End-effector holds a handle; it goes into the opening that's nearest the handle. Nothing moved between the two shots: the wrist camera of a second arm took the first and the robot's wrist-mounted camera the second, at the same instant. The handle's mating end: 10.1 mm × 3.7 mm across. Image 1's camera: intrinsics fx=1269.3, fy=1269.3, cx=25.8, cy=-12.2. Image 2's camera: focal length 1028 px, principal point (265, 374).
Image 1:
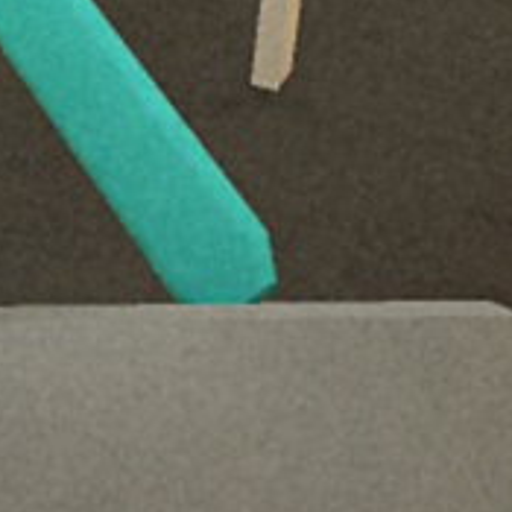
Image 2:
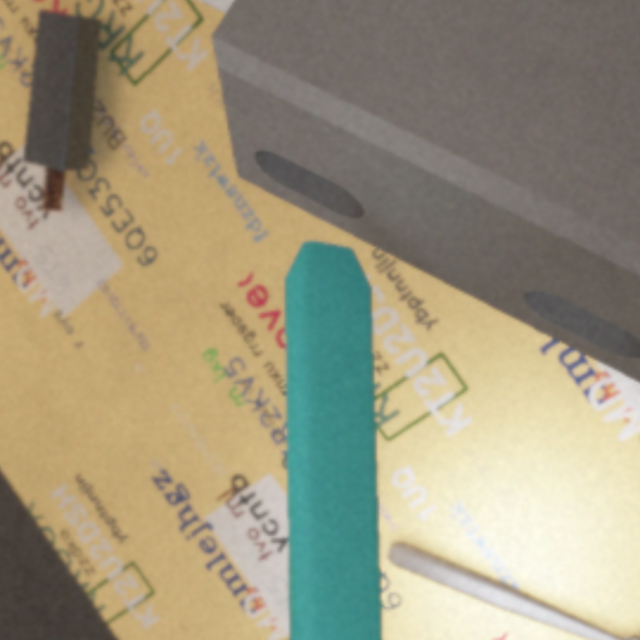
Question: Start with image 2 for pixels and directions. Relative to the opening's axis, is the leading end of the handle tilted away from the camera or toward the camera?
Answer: away
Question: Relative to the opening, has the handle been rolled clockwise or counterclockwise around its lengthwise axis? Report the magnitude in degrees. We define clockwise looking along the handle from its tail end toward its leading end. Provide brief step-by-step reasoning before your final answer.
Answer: Across its leading end, its midline runs from (303, 242) to (351, 251)
Matched to the opening, that would run from (299, 248) to (356, 246)
So it's rolled about 32° clockwise
So: clockwise, 32°
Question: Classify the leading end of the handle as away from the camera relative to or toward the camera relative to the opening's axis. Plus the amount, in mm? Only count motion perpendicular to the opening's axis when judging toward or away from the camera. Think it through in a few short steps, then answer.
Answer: Image 2: leading end at (327, 247), opening at (308, 184)
Image 1: leading end at (249, 304), opening at (319, 369)
Let g be the gap along the axis, d the offset away from image 2's camera, and s the offset to the right in image 2
s ≈ 5.2 mm
In image 2 it looks 4.5 mm out along the axis: 0.93 g + 0.36 d - 0.01 s = 4.5
In image 1 it looks 5.6 mm out along the axis: 0.96 g - 0.28 d = 5.6
Solving: g = 5.4 mm, d = -1.4 mm
So: toward, 1.4 mm
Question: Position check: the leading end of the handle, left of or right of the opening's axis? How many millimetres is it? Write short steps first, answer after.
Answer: Leading end at (327, 247), opening at (308, 184)
Gap along the axis ≈ 5.4 mm
Pushed straight in, it lands at (352, 205)
Its miss has a component of 48.2 px right
Scale that way ≈ 9.35 px/mm
Offset = 48.2 / 9.35 = 5.2 mm
So: right, 5.2 mm
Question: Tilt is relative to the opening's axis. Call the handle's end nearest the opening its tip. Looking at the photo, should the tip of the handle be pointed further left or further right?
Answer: It should be pointed further right.
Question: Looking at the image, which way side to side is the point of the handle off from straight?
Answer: Left
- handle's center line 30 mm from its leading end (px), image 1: (64, 50)
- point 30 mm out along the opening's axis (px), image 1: (279, 56)
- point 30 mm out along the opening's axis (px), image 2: (164, 422)
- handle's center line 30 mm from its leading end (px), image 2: (334, 534)
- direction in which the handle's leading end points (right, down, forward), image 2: [-0.01, -0.97, 0.23]
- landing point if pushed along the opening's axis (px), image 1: (255, 368)
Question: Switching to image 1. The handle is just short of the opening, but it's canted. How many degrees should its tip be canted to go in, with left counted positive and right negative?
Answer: +30°
